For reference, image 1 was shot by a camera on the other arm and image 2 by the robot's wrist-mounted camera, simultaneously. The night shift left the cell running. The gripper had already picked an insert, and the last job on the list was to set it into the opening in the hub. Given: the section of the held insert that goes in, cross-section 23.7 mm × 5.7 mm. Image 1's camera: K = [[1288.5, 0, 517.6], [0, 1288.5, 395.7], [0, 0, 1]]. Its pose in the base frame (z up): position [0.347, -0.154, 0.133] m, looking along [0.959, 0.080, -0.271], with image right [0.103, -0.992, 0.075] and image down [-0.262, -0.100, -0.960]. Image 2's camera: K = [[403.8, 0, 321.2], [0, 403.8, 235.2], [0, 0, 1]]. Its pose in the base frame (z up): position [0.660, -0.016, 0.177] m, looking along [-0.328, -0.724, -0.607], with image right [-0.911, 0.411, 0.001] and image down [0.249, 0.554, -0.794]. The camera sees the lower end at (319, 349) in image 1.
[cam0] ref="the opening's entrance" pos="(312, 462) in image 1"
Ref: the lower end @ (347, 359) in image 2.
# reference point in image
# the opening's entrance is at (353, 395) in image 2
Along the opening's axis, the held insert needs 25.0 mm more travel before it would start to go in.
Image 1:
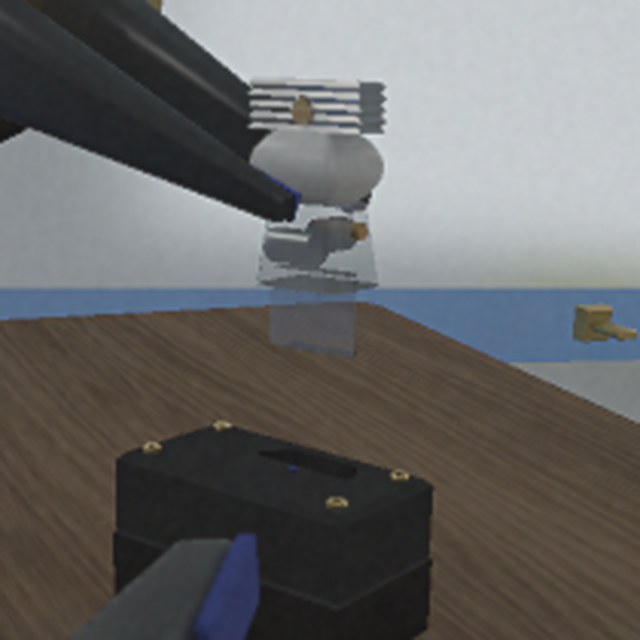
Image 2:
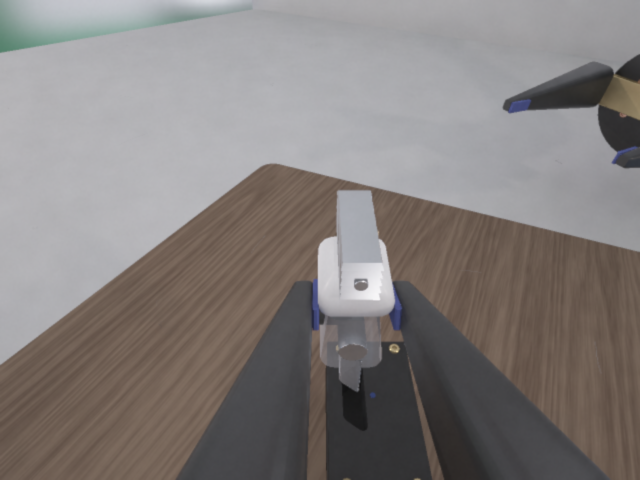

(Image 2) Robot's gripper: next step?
Swing the insert's rear end 3.0 degrees away from the viewer, pivoting on its lower end. Move the insert 3.2 mm to the right and 2.4 mm away from the viewer. Then guide it straight in.
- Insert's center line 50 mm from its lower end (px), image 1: (317, 118)
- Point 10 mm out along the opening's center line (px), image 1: (314, 419)
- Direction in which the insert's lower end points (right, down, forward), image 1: [-0.03, 0.97, 0.25]
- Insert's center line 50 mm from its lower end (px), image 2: (356, 247)
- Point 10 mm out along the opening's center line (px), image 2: (355, 380)
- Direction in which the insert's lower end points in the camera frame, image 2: [0.00, 0.76, 0.65]
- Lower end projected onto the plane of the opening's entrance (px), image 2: (344, 400)
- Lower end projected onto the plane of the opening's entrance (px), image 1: (315, 456)

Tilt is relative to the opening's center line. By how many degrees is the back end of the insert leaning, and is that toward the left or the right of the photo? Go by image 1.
2.5°, toward the left.

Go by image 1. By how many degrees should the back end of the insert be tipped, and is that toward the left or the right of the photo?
2.5°, toward the right.
